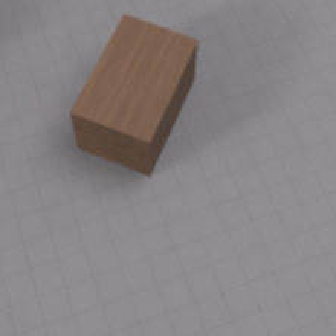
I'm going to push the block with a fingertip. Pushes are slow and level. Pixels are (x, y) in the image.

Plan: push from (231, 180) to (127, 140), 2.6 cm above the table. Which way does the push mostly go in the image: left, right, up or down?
left

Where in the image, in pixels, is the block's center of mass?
(137, 94)

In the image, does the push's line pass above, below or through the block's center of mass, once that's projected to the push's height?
Below it

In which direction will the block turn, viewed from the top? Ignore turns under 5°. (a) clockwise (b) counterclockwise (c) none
a
